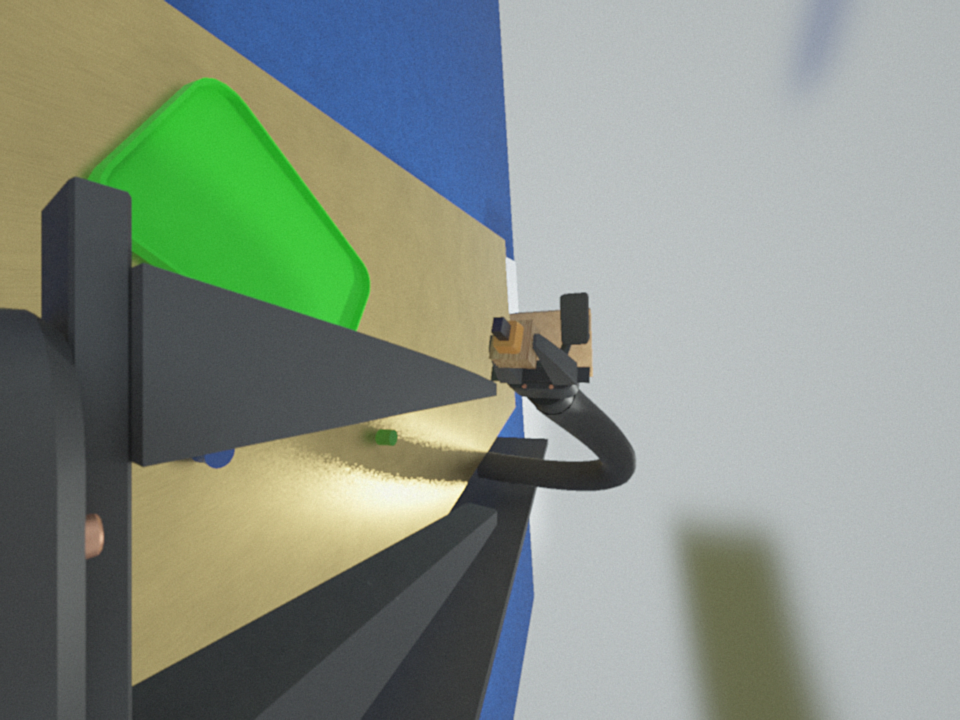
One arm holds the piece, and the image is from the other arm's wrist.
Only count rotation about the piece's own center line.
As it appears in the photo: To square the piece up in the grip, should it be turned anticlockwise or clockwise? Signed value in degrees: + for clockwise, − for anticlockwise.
-3
